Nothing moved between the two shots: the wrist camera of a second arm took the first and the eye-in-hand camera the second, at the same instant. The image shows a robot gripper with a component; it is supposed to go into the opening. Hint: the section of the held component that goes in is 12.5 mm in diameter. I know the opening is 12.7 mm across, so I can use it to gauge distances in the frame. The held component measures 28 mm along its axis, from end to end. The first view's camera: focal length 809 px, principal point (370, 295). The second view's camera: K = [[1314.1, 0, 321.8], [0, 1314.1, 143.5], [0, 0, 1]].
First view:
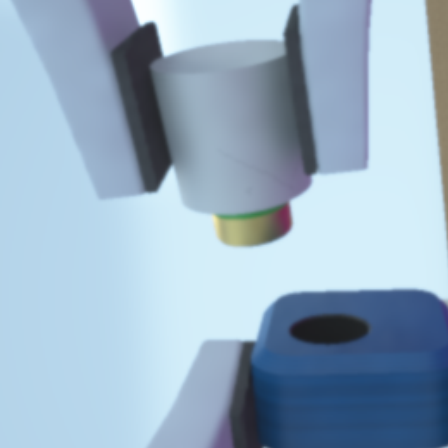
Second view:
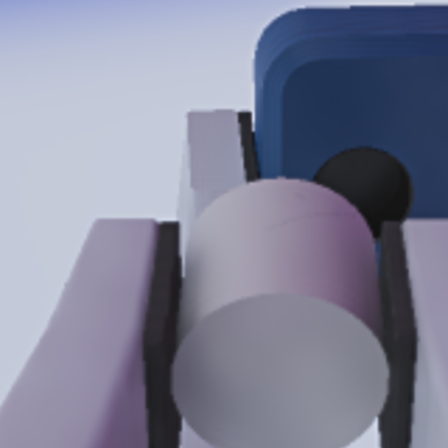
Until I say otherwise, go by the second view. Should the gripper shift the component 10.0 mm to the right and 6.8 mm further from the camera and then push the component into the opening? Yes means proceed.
No. Tilt the component's tail end 7° to the right and 7° nearer to the camera, pivoting on its tip. Then make that move, and slide it straight in.
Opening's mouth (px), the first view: (330, 328)
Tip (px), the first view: (255, 231)
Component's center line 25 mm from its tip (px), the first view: (225, 74)
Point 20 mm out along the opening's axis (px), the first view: (325, 208)
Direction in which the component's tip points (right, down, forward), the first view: [0.10, 0.87, 0.48]
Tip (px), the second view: (281, 223)
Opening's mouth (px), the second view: (361, 197)
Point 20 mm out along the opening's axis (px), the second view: (387, 267)
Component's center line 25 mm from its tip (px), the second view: (280, 364)
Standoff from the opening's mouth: 15.5 mm
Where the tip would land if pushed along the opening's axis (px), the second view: (270, 172)
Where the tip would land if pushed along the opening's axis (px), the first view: (261, 321)
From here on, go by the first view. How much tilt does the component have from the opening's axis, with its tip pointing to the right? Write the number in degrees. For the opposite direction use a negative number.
+6
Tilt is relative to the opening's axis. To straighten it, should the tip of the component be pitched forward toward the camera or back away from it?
The tip should be pitched forward toward the camera.
